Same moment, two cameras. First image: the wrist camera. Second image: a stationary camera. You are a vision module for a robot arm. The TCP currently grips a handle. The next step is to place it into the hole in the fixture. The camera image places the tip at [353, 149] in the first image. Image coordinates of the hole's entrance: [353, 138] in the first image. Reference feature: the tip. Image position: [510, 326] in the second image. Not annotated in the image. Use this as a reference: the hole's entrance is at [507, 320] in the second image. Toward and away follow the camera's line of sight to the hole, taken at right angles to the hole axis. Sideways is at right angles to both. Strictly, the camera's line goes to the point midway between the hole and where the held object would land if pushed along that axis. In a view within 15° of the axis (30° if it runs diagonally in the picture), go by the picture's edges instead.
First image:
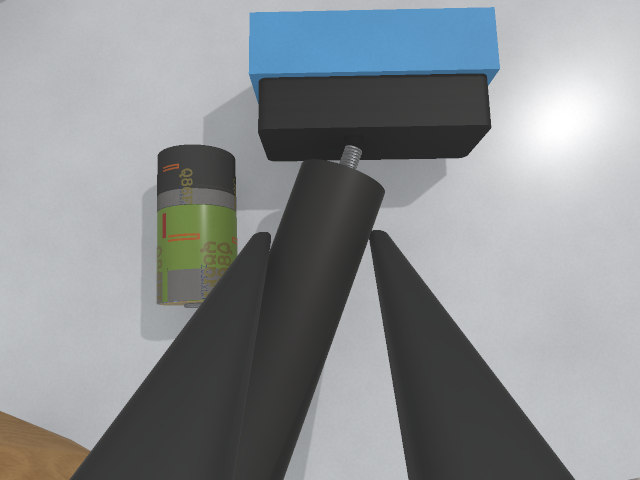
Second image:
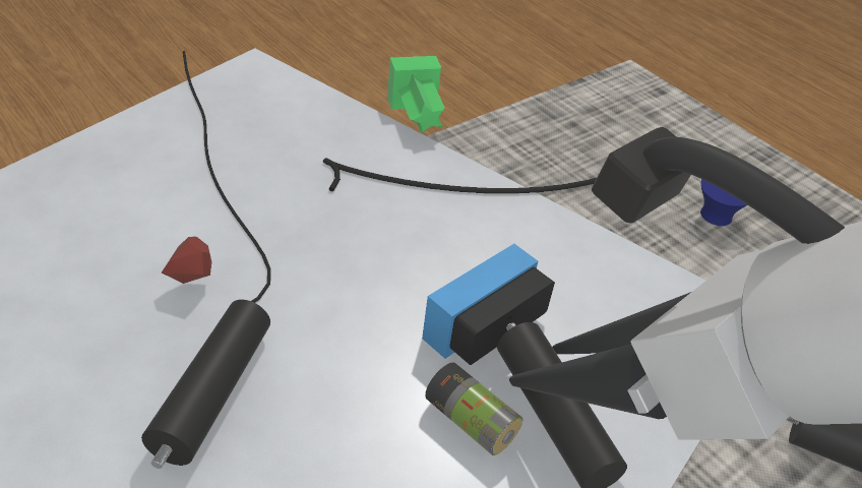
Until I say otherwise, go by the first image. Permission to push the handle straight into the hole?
Not yet. Swing the handle's tail end 20° to the right, pivoting on its tip. Shift the handle 2.2 mm nearer to the camera. Then guide it straight in.
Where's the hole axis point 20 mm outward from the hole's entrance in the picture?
[355, 200]
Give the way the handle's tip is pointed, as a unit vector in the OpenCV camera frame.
[0.34, -0.93, 0.15]
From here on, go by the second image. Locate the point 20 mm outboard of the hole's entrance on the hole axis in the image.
[533, 341]
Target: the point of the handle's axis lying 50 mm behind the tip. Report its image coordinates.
[550, 390]
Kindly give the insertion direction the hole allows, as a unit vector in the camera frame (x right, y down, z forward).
[-0.69, -0.54, 0.49]
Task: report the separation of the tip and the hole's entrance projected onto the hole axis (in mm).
2.7 mm
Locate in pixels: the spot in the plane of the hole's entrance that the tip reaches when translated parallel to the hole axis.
[507, 323]
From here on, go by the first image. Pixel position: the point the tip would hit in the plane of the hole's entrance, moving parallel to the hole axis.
[353, 141]
